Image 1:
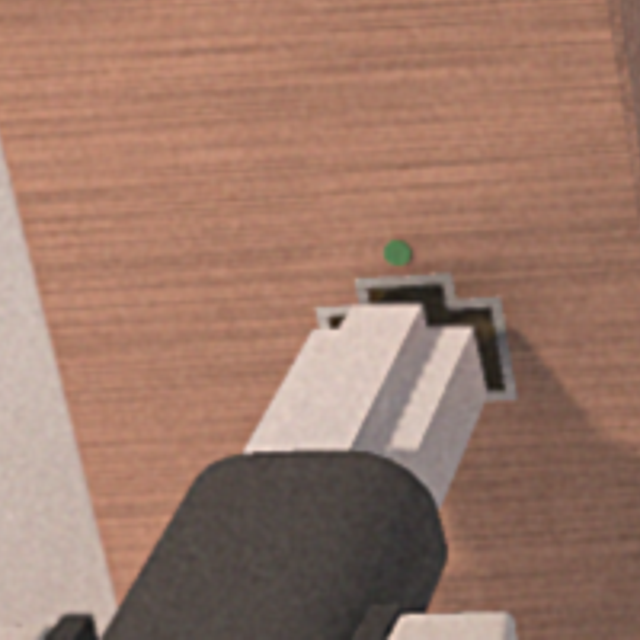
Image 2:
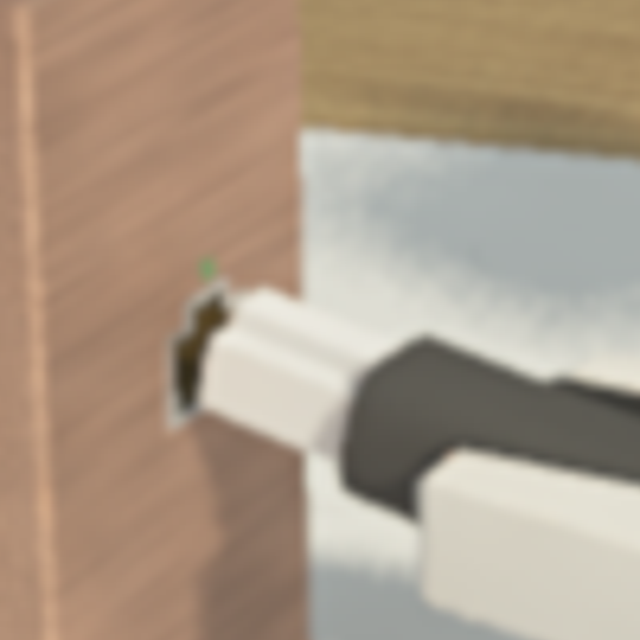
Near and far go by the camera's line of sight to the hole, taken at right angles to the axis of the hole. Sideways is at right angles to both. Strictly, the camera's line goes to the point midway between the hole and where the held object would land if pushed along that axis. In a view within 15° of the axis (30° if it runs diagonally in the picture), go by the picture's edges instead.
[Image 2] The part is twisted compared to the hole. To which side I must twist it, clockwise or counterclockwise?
Counterclockwise
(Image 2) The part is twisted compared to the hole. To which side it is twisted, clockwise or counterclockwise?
Clockwise
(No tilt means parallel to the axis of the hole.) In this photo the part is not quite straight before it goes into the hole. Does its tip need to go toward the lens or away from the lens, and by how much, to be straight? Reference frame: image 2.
Away from the lens, 4°
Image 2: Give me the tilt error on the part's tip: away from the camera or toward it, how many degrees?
Toward the camera, 4°
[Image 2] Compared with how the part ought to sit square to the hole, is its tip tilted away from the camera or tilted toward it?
Toward it
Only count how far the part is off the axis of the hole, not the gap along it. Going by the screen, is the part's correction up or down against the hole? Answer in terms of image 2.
The correction is down on the screen.
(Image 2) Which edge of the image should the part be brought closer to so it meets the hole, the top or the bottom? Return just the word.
bottom
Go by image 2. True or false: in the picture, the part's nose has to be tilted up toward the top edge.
False
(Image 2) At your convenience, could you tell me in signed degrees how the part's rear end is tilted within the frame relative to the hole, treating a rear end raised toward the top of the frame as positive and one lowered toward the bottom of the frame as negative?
-10°
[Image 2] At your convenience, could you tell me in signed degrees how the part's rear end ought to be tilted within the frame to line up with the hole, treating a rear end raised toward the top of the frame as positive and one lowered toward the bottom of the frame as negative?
+10°
